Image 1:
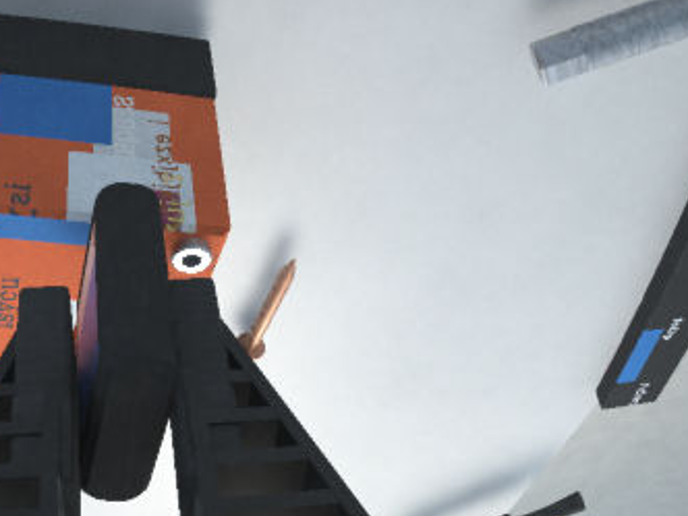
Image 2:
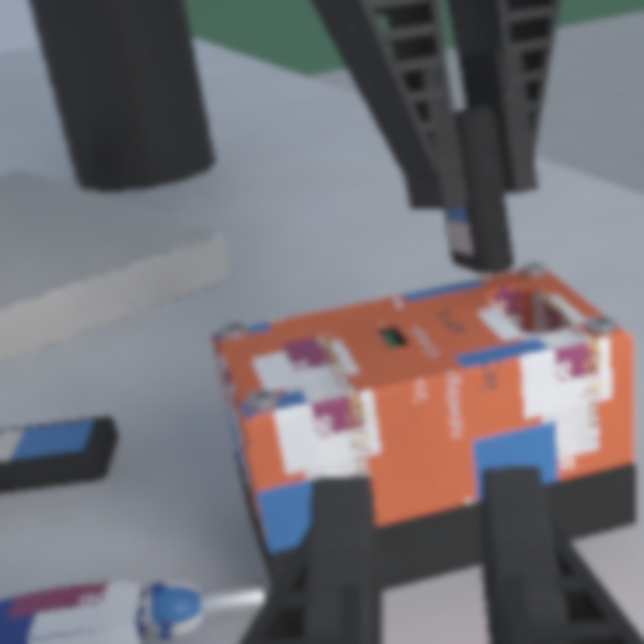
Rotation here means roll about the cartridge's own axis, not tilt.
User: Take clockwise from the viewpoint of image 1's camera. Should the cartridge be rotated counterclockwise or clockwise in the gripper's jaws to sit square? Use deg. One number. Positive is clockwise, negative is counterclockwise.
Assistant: -11
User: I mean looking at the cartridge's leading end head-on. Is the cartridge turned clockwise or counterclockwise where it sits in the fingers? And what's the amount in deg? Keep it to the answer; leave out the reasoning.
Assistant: 11° counterclockwise
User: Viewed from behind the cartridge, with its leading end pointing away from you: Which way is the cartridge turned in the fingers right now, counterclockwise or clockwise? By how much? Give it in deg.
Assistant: 11° clockwise
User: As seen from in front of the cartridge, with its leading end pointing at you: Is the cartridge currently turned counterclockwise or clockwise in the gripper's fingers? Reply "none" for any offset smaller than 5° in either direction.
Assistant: Counterclockwise
